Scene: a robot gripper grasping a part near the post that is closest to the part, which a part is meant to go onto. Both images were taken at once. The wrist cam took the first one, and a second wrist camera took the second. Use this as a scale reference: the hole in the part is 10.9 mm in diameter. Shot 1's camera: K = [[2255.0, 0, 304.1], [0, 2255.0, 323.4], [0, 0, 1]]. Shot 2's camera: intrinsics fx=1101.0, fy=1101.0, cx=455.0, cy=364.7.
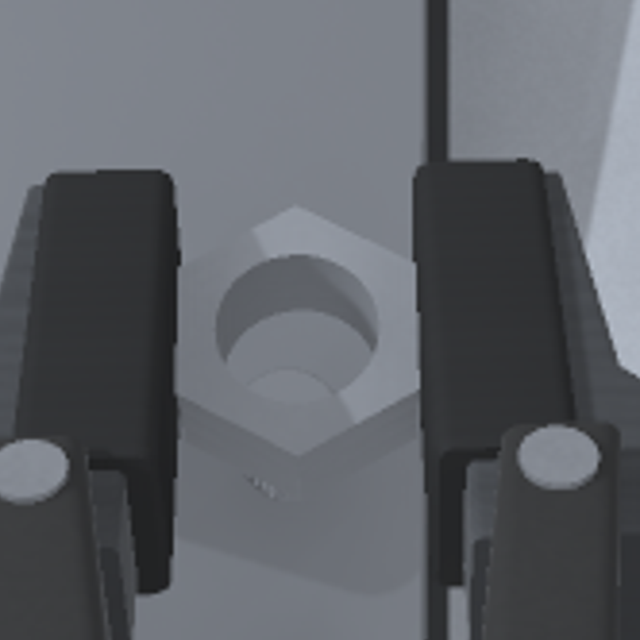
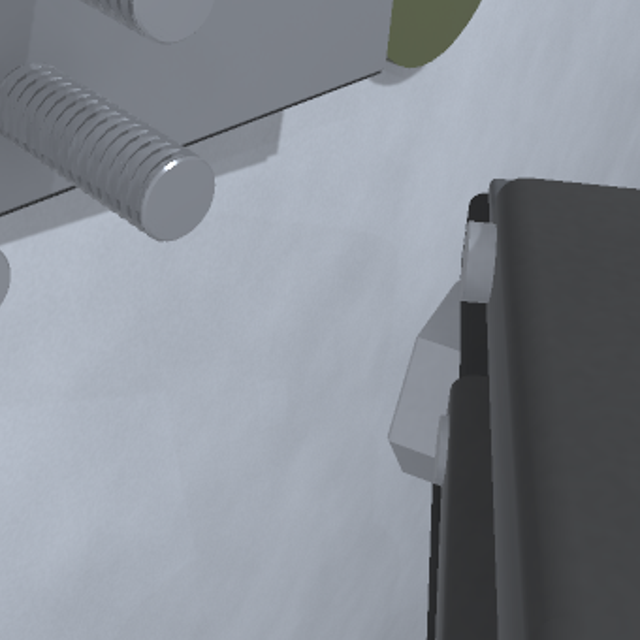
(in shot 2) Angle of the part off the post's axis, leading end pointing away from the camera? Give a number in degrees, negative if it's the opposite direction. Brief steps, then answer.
If it were straight, the part would be seen about 65° from end-on
It's seen about 77° from end-on
Its tail end leans 77 - 65 = 12° farther from the camera, so its leading end points closer to the camera
Answer: -12
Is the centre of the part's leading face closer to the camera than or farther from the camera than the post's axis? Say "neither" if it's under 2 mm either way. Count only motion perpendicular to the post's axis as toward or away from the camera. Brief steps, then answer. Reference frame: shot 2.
Leading end at (427, 376), post at (181, 200)
Gap along the axis ≈ 34.2 mm
Pushed straight on, it lands at (177, 212)
Its miss has a component of 3.7 px farther from the camera
Scale that way ≈ 6.54 px/mm
Offset = 3.7 / 6.54 = 0.6 mm
Answer: neither
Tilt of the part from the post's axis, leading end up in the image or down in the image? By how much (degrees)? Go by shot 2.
Down, 13°
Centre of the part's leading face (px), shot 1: (300, 380)
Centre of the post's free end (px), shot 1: (287, 423)
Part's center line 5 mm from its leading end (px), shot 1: (298, 350)
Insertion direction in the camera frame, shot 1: [0.00, 0.15, 0.99]
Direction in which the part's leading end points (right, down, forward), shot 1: [0.03, 0.44, 0.90]
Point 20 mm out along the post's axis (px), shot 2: (320, 290)
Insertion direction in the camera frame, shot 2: [-0.77, -0.49, 0.41]
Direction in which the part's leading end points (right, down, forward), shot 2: [-0.92, -0.32, 0.21]
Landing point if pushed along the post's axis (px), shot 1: (302, 429)
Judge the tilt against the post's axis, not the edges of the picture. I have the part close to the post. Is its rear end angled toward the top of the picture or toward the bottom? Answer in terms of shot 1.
Top
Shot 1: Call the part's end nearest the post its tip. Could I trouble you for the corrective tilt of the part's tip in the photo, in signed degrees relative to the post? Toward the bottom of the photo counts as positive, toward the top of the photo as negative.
-18°
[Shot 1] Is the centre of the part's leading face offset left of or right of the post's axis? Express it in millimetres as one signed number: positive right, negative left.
+1.3
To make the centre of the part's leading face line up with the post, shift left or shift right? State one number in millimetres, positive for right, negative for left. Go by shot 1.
-1.3
